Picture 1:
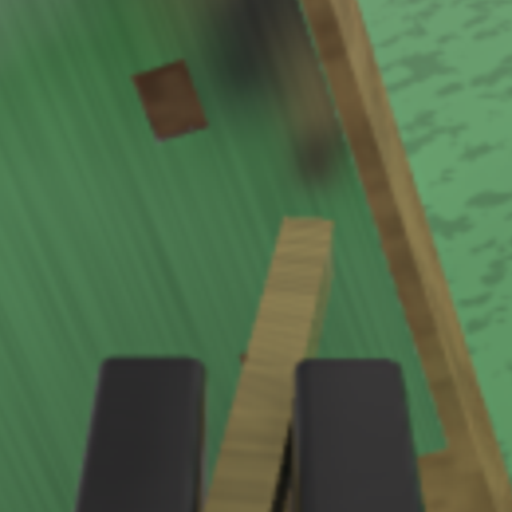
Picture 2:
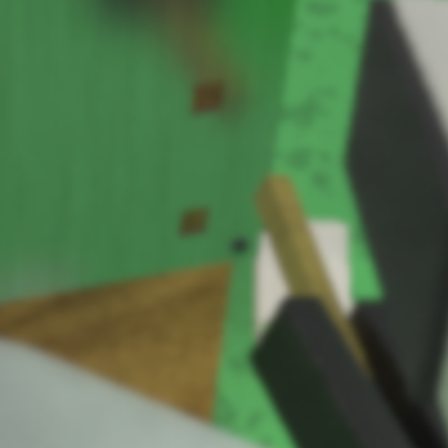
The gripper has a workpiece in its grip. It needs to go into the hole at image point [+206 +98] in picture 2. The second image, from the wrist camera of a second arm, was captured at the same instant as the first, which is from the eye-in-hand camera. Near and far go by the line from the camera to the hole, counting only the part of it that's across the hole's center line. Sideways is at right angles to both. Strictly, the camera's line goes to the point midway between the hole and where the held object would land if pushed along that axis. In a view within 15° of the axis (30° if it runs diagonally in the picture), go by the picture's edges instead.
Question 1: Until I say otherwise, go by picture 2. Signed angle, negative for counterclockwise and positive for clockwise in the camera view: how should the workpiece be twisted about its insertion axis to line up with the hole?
-19°
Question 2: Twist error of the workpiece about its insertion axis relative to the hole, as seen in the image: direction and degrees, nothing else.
clockwise 19°
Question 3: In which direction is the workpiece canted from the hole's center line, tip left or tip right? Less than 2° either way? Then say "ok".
Right
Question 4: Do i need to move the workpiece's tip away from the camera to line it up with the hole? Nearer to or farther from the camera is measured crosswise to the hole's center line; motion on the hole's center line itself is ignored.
No
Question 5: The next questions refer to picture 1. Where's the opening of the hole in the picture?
(170, 101)
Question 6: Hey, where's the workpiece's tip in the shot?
(308, 249)
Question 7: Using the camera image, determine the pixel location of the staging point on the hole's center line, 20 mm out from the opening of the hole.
(148, 171)
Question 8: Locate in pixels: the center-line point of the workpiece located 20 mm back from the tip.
(285, 342)
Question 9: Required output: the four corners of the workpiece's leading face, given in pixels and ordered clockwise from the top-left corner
(284, 217), (333, 220), (331, 281), (282, 278)
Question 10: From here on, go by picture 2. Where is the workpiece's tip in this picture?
(271, 187)
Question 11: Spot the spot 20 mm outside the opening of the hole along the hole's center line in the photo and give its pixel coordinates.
(238, 163)
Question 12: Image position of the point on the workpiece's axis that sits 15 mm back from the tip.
(291, 239)
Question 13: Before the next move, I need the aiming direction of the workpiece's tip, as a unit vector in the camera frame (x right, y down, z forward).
[-0.15, -0.66, 0.74]
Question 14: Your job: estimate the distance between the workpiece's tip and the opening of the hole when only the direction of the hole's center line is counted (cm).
1.27 cm
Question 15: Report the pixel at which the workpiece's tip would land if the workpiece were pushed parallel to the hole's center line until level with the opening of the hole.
(251, 146)
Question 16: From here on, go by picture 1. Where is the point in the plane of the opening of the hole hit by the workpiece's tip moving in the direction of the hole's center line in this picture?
(312, 201)
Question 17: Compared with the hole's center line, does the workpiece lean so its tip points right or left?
Right
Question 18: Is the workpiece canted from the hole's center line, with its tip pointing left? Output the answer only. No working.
No
